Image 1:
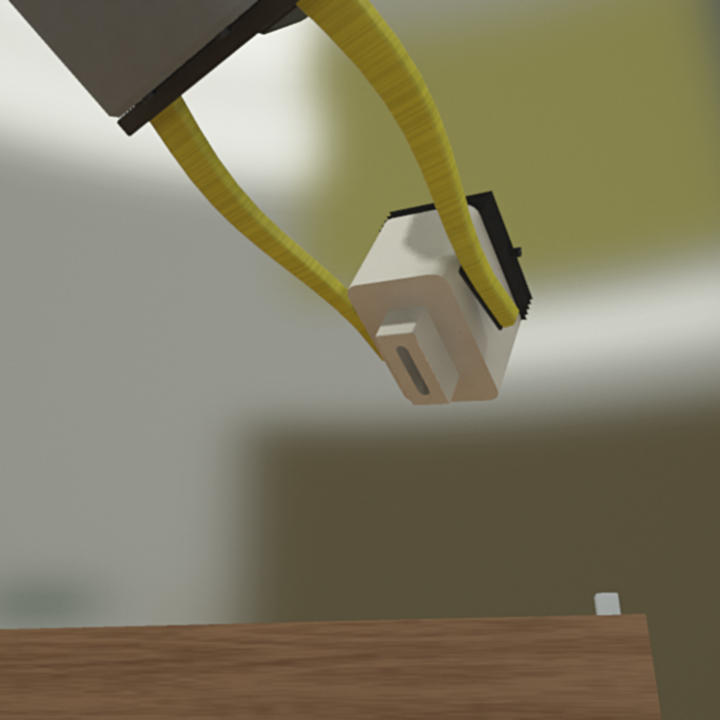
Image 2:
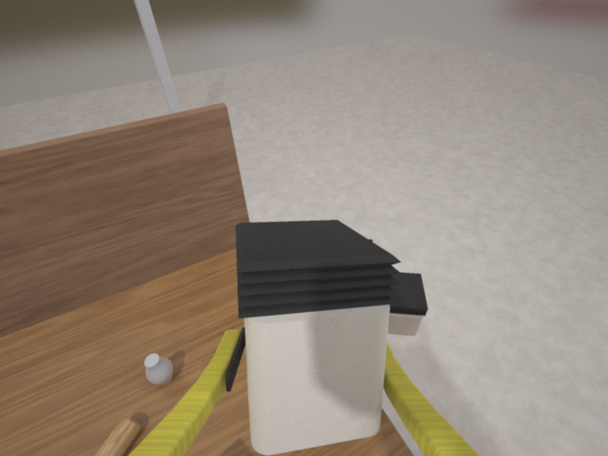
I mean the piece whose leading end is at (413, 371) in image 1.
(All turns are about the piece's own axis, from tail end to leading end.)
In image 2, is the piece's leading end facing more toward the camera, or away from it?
away

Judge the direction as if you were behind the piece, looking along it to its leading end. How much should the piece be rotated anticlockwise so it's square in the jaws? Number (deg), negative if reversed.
-12

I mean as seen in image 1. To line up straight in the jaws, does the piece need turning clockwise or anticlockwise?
anticlockwise
